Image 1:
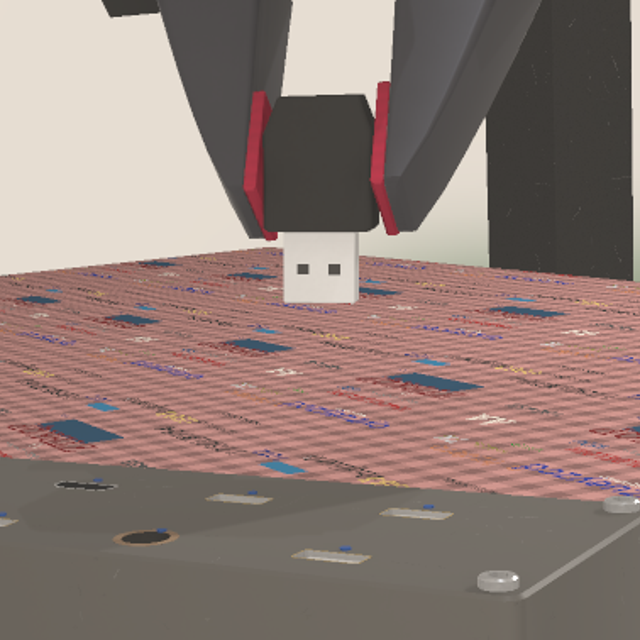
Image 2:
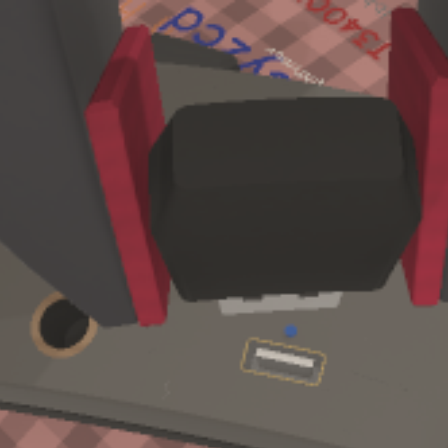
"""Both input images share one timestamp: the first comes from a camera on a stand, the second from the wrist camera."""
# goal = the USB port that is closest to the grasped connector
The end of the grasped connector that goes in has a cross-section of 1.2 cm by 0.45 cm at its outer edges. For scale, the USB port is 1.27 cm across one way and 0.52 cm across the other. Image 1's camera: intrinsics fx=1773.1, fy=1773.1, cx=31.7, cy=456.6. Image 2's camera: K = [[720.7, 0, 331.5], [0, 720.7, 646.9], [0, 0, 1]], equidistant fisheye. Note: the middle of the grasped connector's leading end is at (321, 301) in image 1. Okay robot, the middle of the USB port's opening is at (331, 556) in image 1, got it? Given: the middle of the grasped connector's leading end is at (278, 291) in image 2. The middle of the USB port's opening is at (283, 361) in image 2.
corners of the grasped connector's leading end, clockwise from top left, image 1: (283, 302), (288, 299), (359, 300), (354, 303)
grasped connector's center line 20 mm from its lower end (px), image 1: (321, 181)
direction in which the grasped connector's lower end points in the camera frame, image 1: [0.04, 0.98, 0.22]
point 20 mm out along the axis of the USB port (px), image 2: (279, 333)
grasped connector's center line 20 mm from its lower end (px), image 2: (282, 220)
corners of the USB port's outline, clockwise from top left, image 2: (249, 339), (324, 355), (317, 385), (242, 368)
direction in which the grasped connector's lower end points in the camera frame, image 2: [-0.09, -0.20, 0.98]
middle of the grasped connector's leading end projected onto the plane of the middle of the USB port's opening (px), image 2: (287, 369)
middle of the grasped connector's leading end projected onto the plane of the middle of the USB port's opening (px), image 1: (332, 558)
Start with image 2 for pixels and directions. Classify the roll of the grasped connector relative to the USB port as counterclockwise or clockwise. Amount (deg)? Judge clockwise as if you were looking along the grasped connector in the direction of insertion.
17° counterclockwise
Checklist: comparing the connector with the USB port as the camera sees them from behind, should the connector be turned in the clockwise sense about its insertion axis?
Yes
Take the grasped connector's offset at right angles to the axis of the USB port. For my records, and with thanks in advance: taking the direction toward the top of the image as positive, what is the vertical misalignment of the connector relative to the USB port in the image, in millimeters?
-1 mm
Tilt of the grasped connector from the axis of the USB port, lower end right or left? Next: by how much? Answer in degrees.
3° left
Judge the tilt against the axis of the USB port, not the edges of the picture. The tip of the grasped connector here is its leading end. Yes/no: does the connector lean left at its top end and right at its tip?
no
